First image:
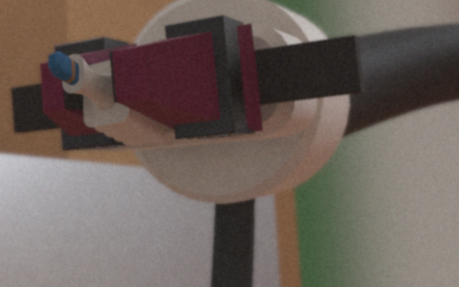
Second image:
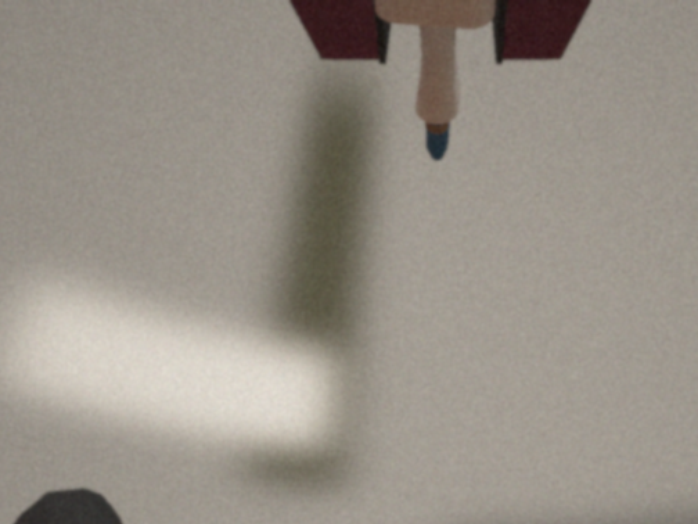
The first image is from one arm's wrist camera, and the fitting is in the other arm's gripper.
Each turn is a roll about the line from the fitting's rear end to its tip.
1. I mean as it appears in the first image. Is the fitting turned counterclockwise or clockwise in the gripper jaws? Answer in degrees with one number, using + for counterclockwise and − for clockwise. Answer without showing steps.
+4

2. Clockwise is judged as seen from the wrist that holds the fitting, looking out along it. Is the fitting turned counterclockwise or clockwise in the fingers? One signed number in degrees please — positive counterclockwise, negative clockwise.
-4

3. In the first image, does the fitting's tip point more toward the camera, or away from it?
toward
